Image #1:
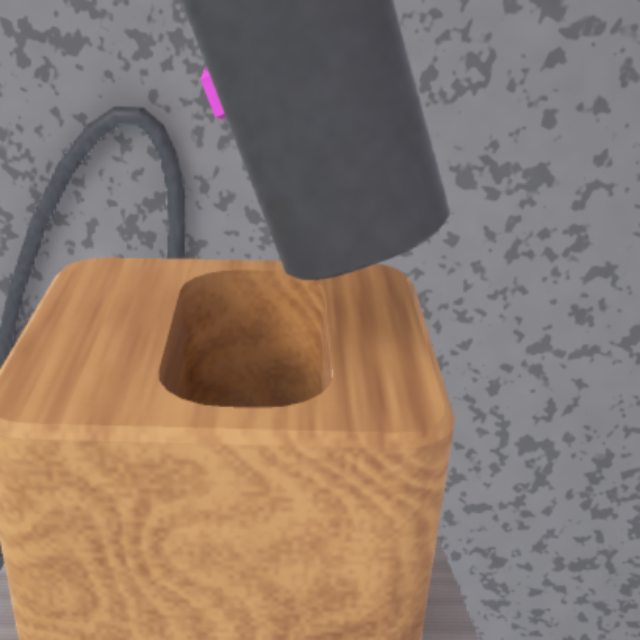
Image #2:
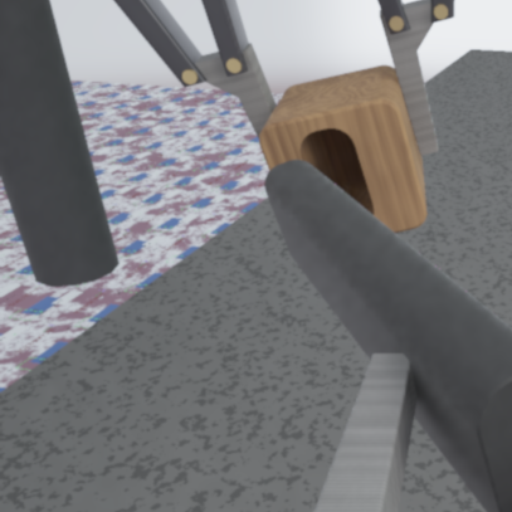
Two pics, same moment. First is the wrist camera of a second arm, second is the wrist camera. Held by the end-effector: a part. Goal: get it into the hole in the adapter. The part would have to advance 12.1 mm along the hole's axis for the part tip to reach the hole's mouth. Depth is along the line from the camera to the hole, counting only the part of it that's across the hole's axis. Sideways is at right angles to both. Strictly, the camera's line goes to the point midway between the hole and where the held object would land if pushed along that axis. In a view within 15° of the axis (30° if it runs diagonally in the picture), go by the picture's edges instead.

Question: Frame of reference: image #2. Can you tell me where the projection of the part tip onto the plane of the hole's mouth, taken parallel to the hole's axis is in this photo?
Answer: (307,199)
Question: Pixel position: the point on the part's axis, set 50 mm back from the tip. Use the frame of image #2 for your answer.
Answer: (354,268)
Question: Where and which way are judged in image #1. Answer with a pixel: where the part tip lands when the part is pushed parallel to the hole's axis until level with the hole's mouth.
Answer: (350,318)
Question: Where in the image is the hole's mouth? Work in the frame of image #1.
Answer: (249,328)
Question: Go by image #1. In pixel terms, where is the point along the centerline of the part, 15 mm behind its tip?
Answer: (310,60)
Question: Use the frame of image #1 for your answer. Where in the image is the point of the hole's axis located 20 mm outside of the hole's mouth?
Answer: (250,134)
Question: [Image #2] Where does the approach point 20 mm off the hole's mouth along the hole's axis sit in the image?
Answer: (333,205)
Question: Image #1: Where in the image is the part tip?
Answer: (358,208)
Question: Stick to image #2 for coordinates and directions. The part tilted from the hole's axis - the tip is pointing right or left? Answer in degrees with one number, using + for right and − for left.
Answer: -18
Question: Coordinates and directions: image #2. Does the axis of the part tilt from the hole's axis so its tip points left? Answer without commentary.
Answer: yes
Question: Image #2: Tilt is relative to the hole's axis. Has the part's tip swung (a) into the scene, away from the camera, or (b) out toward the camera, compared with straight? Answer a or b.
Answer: a
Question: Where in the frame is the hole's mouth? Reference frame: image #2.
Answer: (338,182)
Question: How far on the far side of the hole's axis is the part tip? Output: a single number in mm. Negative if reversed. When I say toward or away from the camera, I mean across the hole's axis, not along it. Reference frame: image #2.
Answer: +8.5
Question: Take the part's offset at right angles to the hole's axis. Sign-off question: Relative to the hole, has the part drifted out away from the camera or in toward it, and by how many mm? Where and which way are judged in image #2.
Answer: Out away from the camera, 8.5 mm
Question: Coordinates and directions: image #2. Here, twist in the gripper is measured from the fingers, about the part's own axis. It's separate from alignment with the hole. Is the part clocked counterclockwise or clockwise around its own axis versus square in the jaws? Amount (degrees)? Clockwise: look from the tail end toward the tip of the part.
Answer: counterclockwise, 12°
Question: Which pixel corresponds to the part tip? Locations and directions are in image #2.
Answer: (303,213)
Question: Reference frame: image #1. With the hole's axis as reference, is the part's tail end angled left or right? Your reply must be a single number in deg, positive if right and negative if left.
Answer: -22
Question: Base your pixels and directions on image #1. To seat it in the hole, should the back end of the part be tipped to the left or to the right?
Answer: right
